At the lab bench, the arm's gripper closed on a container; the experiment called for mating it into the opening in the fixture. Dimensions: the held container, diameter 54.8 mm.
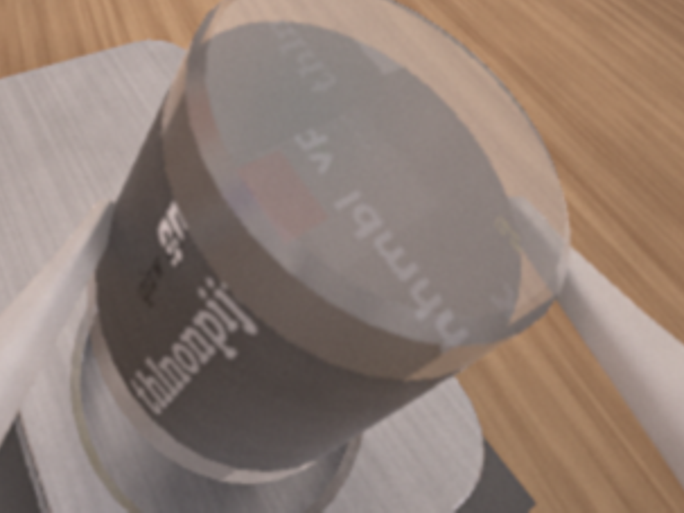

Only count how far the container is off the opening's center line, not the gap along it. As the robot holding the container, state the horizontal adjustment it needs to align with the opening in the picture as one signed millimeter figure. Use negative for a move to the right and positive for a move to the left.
-1 mm
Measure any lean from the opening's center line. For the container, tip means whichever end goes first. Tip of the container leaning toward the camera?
No
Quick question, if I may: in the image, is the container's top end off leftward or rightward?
It is off 13° rightward.
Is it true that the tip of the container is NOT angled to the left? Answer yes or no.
no
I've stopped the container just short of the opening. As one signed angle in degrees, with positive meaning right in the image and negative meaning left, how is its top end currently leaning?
13°
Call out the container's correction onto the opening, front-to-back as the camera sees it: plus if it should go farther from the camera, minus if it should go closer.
+1 mm
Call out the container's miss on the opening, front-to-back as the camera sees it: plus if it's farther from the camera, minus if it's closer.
-1 mm
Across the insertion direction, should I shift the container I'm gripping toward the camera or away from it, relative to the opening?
I should shift it away from the camera.
